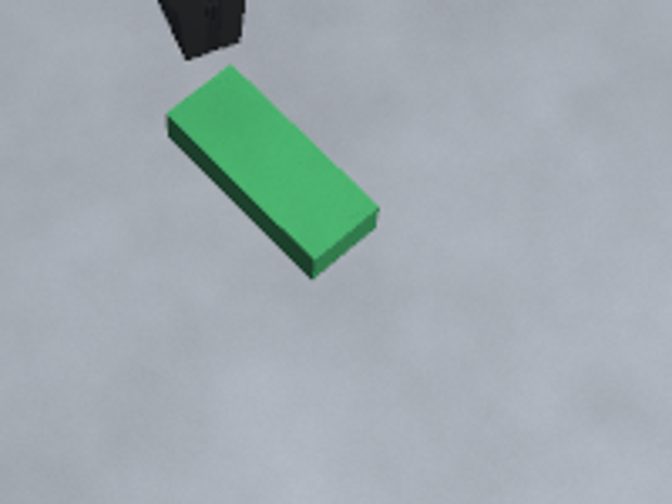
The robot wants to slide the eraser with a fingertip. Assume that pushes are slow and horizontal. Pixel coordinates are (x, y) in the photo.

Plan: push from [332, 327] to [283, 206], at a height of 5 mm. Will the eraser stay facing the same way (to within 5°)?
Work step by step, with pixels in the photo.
In the photo, it goes mostly up.
The center of mass is at [271, 170].
The push's line passes through the center of mass.
Pushing up, through the center of mass, slides it with almost no turn.
Answer: Yes.
